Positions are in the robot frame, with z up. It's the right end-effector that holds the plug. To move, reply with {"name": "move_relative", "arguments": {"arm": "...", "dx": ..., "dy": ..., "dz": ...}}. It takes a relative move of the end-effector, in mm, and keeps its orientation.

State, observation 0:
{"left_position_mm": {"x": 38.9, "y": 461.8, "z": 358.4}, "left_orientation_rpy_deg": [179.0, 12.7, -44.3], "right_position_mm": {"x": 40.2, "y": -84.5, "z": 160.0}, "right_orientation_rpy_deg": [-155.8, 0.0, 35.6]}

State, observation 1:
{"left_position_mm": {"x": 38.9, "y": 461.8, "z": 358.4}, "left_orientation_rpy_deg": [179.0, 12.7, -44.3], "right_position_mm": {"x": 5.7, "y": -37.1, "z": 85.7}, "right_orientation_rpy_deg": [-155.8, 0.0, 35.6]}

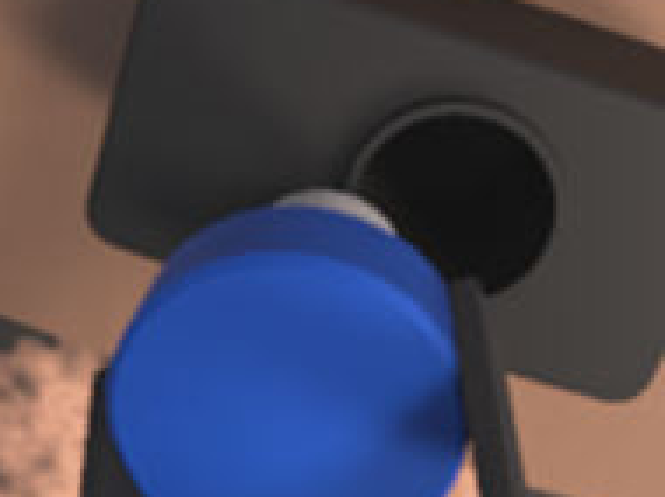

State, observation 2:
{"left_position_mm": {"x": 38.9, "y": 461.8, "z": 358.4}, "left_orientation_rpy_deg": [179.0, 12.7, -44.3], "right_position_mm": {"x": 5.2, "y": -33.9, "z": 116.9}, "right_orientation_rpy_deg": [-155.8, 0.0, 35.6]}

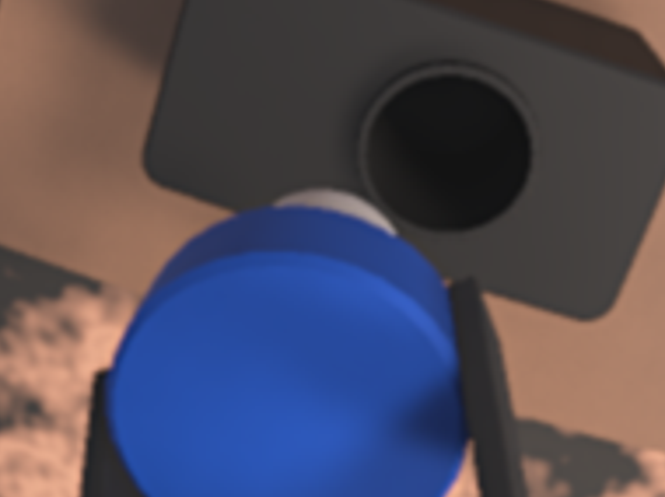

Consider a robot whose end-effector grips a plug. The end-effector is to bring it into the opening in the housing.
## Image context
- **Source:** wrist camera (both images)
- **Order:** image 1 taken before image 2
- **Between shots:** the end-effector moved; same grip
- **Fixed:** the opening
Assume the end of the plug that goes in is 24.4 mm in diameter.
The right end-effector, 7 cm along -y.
{"name": "move_relative", "arguments": {"arm": "right", "dx": 0.0, "dy": -70.0, "dz": 0.0}}
